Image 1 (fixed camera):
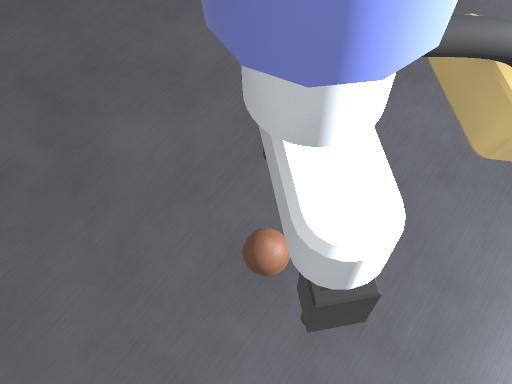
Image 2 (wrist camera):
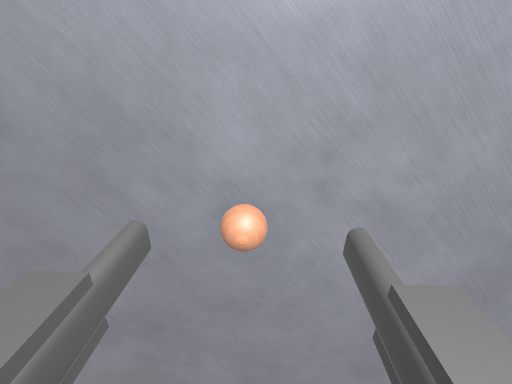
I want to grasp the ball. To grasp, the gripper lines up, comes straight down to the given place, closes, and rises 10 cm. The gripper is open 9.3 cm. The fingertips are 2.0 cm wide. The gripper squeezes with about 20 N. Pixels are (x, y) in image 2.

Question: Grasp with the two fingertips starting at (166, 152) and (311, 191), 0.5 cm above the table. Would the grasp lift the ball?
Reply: No.
